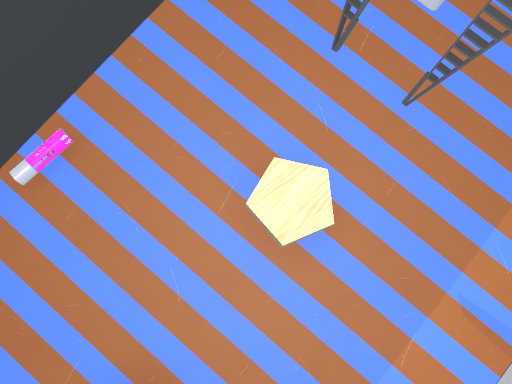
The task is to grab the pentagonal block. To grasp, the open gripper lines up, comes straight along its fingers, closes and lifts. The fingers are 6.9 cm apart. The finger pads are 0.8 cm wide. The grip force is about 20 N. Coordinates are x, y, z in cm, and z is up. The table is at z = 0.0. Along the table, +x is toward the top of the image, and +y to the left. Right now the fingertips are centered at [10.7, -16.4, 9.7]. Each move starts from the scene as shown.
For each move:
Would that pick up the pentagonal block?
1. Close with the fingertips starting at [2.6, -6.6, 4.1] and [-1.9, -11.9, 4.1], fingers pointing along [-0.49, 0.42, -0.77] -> No.
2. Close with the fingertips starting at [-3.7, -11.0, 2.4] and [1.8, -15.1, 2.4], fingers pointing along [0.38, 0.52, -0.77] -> No.
